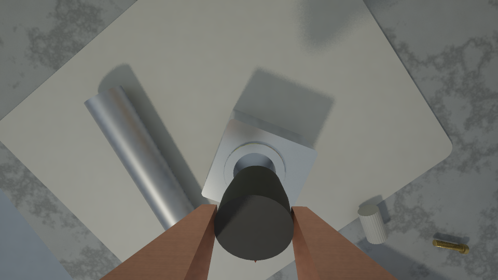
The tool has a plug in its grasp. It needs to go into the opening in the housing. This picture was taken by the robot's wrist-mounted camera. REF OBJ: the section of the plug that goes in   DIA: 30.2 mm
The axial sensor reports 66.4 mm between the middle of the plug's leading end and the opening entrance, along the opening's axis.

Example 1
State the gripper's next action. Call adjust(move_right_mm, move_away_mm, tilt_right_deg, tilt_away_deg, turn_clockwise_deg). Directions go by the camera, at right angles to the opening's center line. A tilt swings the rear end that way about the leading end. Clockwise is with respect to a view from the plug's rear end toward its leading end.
adjust(-0.2, 16.6, 6, -9, 0)
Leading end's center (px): x=256, y=187
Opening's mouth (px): x=254, y=173
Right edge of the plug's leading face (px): x=281, y=185
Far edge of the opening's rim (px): x=256, y=193
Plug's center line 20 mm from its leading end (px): x=254, y=211
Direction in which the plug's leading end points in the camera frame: [0.06, -0.38, 0.92]
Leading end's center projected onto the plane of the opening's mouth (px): x=252, y=151
